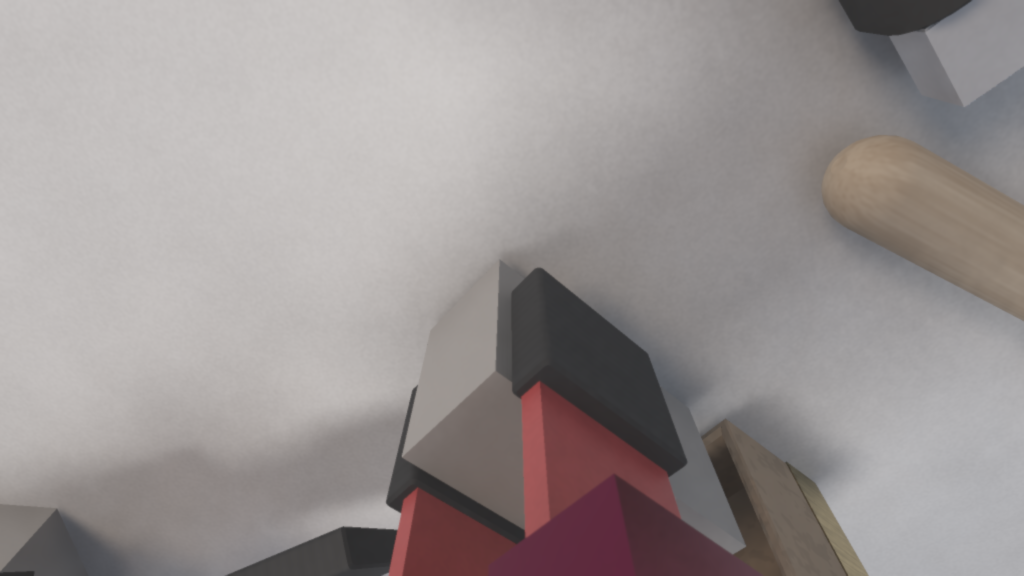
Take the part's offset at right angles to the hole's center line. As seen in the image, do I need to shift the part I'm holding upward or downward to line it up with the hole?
downward

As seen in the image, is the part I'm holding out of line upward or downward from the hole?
upward

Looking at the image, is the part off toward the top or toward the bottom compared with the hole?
It's off toward the top of the image.

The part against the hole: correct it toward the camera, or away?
toward the camera

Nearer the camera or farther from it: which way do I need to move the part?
Nearer the camera.

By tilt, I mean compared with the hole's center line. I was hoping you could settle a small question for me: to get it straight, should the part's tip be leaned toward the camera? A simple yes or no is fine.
Yes
